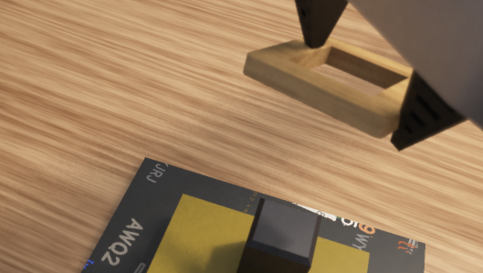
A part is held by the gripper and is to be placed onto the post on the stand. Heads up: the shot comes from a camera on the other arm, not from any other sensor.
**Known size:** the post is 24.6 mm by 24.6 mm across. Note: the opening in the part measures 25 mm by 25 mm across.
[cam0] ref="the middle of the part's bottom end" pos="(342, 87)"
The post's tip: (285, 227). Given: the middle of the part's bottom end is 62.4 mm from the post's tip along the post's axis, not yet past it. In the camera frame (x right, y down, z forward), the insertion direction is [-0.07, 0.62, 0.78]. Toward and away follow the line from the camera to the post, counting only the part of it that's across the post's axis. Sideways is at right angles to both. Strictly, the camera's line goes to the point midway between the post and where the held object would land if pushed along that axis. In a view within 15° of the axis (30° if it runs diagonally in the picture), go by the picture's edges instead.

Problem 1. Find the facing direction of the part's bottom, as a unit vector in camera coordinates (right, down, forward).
[-0.16, 0.79, 0.59]

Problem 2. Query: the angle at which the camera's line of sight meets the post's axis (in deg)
39°

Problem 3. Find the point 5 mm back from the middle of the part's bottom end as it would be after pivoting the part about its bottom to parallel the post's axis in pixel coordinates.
(348, 73)

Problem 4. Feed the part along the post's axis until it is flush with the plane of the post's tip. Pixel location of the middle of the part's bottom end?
(288, 220)

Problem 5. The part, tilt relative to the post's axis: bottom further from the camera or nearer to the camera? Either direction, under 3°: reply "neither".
Nearer

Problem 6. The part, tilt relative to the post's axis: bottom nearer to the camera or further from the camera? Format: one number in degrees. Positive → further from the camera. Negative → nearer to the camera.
-15

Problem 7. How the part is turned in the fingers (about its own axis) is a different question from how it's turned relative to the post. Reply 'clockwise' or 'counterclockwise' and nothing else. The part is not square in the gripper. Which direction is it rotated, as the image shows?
counterclockwise

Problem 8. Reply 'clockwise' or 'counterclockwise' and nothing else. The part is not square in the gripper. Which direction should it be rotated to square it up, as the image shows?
clockwise

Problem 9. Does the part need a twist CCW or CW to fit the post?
It needs a 25° twist CCW.

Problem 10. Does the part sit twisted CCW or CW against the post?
It sits twisted 25° CW.

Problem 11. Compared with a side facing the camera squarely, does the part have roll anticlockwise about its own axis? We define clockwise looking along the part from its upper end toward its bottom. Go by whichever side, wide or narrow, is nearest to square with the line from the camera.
No

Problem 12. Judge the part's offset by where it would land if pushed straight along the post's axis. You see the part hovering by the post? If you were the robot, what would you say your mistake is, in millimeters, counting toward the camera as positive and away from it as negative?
-4 mm

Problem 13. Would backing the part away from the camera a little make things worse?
Yes
